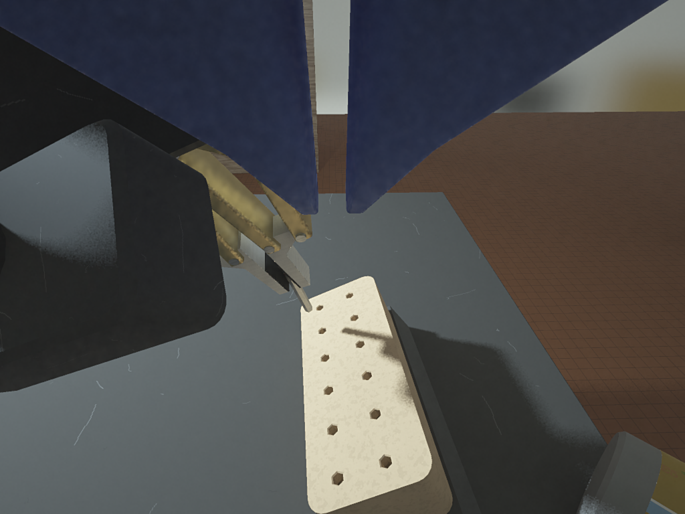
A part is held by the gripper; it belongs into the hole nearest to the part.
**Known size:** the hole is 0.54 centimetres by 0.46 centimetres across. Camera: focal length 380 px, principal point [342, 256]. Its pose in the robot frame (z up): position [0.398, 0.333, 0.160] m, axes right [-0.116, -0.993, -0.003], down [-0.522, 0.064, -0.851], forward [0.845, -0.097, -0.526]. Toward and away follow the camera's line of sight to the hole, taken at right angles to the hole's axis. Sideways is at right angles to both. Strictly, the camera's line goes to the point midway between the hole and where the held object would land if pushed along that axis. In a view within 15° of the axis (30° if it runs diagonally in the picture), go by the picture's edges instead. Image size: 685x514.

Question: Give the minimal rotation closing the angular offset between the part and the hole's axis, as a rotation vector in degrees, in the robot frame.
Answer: [-8, 18, -7]

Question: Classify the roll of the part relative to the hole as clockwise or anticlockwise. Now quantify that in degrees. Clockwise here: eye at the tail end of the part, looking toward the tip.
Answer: Unclear from this view: somewhere between 26 degrees clockwise and 19 degrees anticlockwise. I'd look again from closer, or from another side.

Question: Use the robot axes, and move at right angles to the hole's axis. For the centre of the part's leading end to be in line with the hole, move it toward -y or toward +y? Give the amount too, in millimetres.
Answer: 0 mm

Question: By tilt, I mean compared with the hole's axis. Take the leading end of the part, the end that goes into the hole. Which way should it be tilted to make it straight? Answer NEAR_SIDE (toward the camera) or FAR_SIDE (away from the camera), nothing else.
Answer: NEAR_SIDE

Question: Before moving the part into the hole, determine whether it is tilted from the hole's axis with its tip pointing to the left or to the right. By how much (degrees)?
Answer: left, 2 degrees

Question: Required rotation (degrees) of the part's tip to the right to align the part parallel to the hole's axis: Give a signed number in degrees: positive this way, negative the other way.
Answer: 2

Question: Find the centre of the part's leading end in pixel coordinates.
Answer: [309, 309]

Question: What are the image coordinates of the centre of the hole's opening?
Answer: [322, 330]

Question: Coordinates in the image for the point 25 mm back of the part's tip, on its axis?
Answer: [296, 286]

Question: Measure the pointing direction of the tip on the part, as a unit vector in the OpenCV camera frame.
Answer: [0.20, 0.59, 0.78]

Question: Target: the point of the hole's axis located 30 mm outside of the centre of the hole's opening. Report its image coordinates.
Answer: [300, 296]

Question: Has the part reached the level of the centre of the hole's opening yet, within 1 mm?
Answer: no

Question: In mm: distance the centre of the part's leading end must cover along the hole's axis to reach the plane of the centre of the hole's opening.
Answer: 19 mm

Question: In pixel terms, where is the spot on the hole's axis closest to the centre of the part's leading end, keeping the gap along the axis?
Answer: [308, 309]

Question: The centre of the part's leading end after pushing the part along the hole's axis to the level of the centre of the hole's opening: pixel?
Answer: [322, 330]
